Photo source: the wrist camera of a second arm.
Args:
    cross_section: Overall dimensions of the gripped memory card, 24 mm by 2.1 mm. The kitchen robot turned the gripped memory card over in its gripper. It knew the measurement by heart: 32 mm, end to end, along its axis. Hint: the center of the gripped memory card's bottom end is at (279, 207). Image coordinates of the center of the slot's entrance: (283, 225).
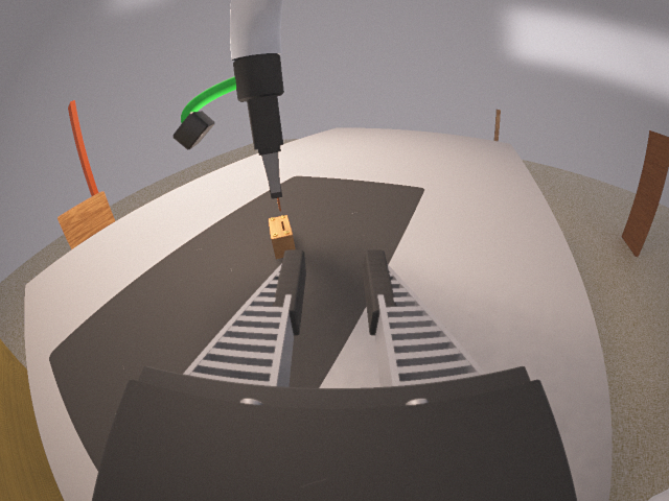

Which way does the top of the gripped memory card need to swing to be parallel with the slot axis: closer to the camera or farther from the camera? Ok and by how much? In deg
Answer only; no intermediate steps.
0 degrees
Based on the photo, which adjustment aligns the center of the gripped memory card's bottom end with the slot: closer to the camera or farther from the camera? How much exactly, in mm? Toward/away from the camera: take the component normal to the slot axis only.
Can't tell exactly from this view: somewhere between 2.0 mm closer and 11.0 mm farther. A closer look or another angle would help.
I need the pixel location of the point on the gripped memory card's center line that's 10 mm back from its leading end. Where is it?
(278, 199)
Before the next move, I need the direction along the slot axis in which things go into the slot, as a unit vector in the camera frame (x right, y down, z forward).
[0.07, 0.84, 0.54]
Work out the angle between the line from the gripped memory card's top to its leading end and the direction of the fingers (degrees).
0 degrees
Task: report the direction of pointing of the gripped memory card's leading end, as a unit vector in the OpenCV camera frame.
[0.07, 0.83, 0.55]
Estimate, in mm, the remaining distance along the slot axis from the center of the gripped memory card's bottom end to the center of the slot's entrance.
24.1 mm
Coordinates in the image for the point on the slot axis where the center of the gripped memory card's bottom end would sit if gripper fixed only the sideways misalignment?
(279, 207)
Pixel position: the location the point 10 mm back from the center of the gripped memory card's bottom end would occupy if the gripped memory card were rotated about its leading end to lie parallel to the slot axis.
(278, 199)
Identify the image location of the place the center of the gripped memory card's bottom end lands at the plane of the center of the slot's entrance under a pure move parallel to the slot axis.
(283, 225)
